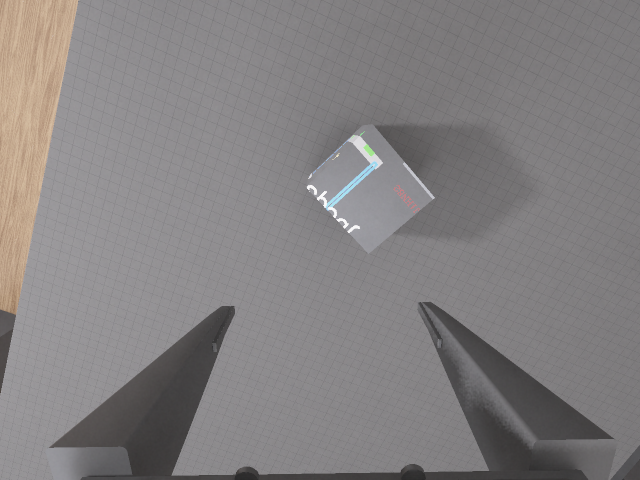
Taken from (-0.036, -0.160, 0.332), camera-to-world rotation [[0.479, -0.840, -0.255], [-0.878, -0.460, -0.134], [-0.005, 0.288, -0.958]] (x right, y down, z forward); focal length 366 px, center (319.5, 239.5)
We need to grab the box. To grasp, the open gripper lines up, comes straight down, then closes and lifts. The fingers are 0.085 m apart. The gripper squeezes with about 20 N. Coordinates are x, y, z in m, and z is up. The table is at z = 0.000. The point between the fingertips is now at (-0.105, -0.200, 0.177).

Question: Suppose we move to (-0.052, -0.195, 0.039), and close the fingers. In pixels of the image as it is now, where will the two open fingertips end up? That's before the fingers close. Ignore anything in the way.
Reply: (296, 171) and (404, 169)

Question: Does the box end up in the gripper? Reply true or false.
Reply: false
